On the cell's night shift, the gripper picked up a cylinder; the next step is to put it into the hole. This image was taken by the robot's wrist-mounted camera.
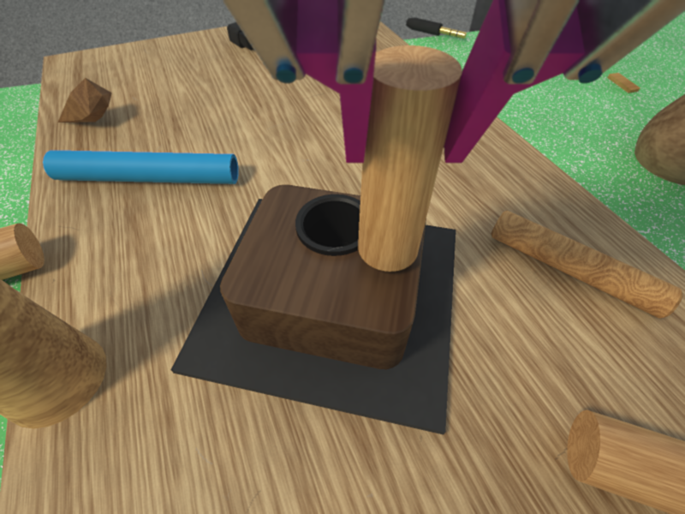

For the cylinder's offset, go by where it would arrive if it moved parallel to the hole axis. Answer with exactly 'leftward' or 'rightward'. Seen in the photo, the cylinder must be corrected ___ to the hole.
leftward
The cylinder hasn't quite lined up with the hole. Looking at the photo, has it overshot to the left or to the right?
It has overshot to the right.
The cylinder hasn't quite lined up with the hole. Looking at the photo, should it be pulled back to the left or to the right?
It should be pulled back to the left.
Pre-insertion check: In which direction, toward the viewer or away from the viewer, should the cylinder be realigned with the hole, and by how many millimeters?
Away from the viewer, 17.3 mm
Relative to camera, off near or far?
Near
